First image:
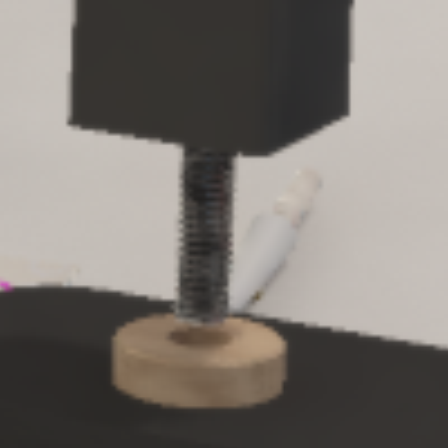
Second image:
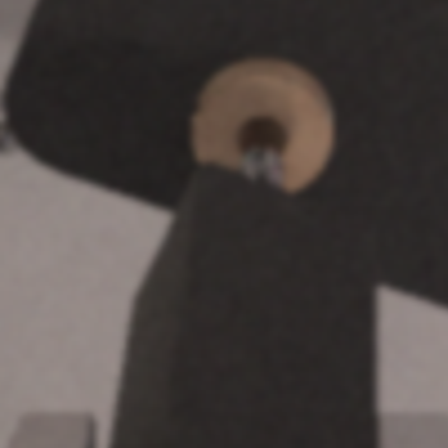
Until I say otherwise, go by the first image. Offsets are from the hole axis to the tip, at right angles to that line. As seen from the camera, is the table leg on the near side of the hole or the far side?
near
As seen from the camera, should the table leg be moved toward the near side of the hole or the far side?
far
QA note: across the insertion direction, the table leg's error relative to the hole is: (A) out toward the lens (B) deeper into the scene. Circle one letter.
A
